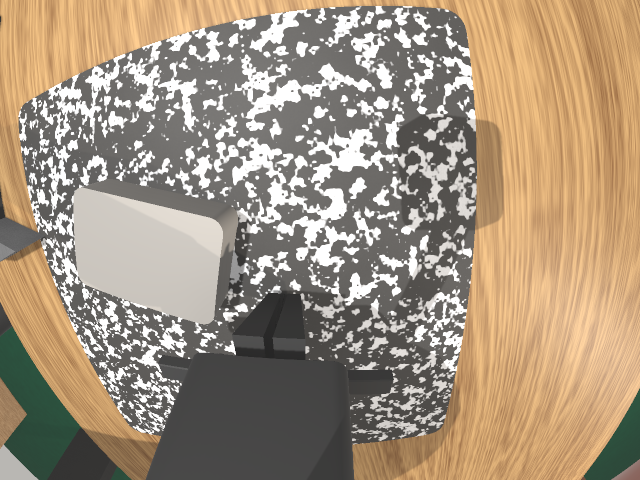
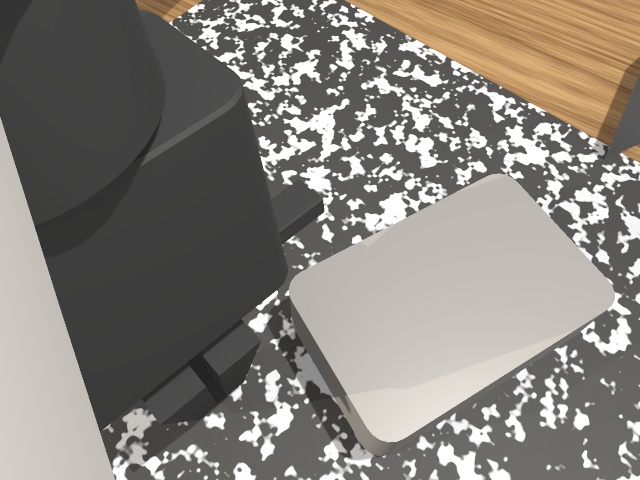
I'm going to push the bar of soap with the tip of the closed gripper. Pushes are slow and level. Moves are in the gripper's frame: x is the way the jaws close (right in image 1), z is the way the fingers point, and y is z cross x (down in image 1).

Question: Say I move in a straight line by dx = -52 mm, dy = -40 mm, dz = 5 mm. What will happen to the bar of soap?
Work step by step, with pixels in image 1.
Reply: The push goes from (284, 300) to (182, 223).
In image 1, it goes mostly left.
The center of mass is at (149, 247). Projected to the push's height, it's at (156, 241).
The push's line passes above the center of mass.
Pushing left, above the center of mass, turns it counterclockwise.
Answer: It slides, and turns counterclockwise by about 15° (seen from above).
